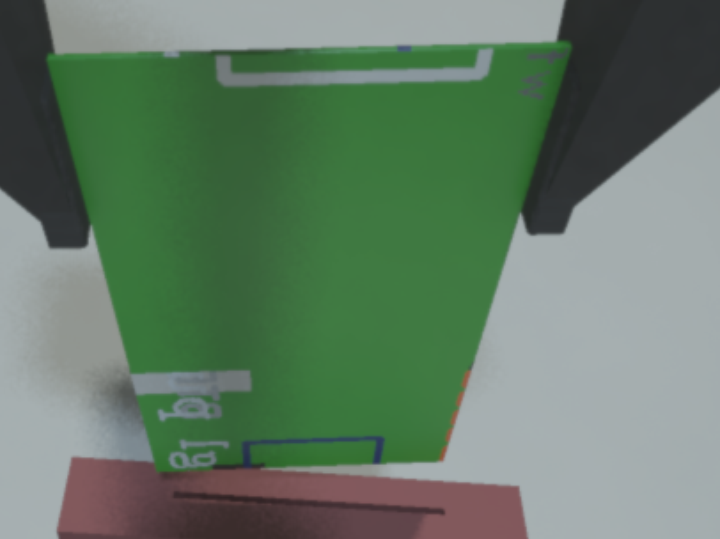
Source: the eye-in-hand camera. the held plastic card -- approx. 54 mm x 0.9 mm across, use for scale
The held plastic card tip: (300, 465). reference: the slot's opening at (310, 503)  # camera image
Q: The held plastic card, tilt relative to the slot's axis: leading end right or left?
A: right
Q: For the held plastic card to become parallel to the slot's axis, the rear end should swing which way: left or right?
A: right
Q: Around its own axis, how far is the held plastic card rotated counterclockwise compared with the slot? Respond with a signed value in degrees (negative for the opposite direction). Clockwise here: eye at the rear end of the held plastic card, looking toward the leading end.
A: 3
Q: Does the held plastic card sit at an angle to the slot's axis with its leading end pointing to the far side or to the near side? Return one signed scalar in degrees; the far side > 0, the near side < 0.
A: 4
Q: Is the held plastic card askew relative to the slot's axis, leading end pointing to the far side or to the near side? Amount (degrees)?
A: far side, 4 degrees
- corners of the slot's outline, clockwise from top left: (178, 491), (440, 508), (440, 514), (177, 498)
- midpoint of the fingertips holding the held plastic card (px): (307, 223)
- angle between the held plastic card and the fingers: 0 degrees
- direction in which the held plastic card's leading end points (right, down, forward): [0.00, 0.56, 0.83]
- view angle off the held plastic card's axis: 30 degrees
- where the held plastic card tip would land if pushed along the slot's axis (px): (293, 497)
